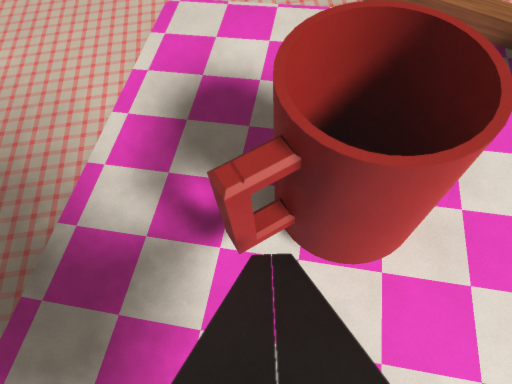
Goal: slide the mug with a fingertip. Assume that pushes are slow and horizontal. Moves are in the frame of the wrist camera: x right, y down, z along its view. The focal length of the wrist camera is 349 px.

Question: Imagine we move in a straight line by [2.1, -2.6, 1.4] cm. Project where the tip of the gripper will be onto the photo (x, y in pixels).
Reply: [324, 182]

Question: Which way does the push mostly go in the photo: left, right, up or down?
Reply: up

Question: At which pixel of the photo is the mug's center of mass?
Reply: [346, 163]

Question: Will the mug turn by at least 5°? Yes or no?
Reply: No
